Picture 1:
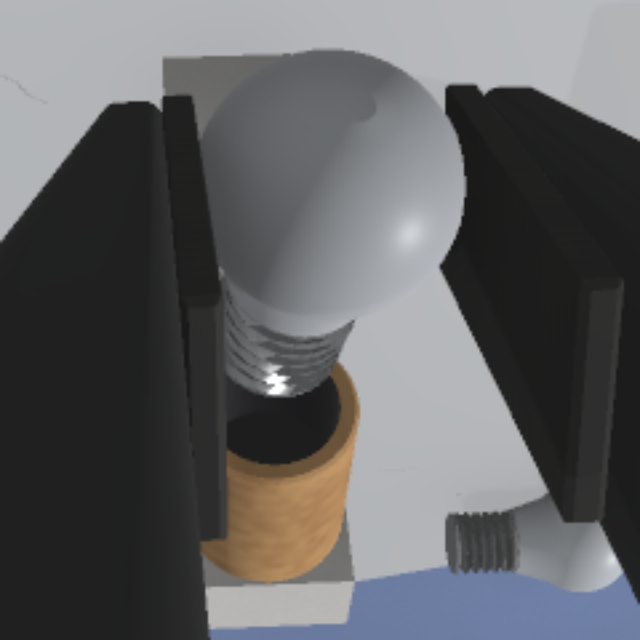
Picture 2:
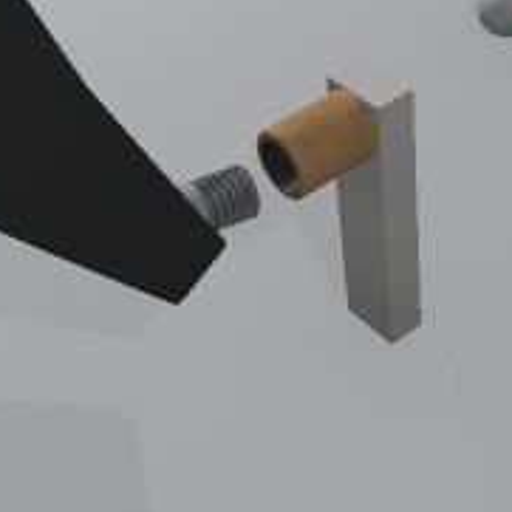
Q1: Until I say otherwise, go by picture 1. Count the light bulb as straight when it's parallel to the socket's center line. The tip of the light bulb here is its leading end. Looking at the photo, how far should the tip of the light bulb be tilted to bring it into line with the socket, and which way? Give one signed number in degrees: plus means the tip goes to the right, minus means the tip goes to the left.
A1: 7.3°

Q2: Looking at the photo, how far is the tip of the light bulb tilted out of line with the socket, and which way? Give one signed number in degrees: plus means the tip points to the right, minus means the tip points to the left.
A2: -7.3°

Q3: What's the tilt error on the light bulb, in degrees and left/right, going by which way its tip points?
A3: 7.3° left

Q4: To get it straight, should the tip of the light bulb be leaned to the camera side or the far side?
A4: Lean it 5.3° to the camera side.

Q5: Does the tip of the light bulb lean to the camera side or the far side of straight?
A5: It leans to the far side, by 5.3°.

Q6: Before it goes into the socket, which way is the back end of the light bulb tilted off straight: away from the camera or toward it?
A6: The back end is tilted 5.3° toward the camera.

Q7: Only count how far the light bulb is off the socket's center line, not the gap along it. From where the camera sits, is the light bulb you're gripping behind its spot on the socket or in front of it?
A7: Behind
